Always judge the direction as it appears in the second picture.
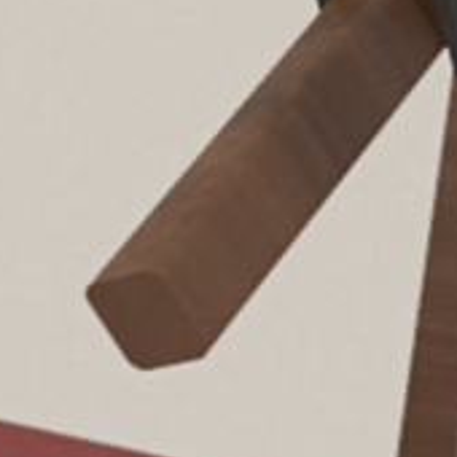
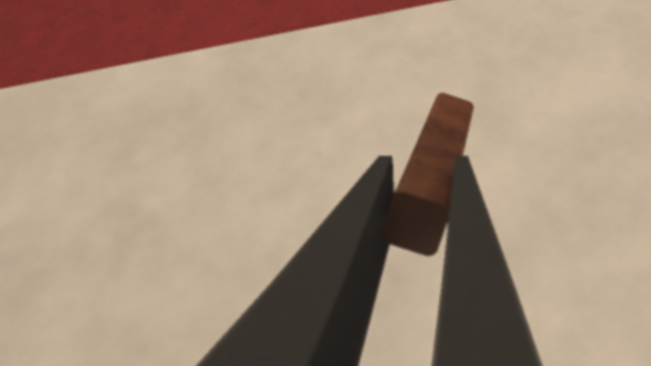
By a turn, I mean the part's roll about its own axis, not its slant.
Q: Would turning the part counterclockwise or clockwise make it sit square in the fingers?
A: counterclockwise
